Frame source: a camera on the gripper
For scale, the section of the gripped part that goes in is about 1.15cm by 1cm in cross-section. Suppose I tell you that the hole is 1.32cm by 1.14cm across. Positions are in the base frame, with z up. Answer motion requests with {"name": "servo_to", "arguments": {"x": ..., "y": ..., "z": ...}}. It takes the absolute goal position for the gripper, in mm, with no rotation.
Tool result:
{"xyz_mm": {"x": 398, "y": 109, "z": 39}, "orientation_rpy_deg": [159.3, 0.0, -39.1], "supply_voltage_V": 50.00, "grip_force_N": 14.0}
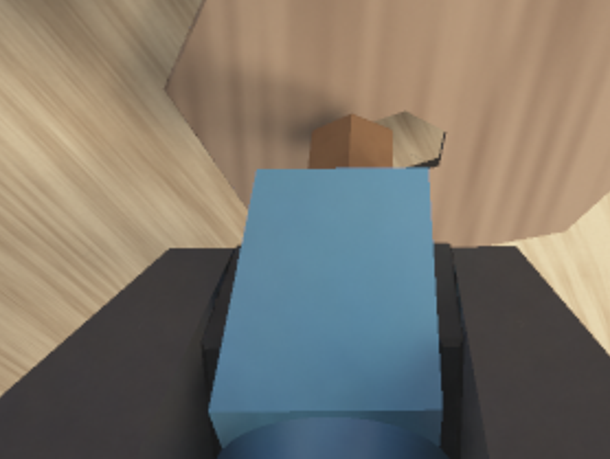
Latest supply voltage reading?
50.00 V
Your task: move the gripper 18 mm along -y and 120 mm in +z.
{"name": "servo_to", "arguments": {"x": 398, "y": 91, "z": 159}}
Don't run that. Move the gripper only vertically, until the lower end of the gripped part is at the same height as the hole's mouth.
{"name": "servo_to", "arguments": {"x": 398, "y": 109, "z": 36}}
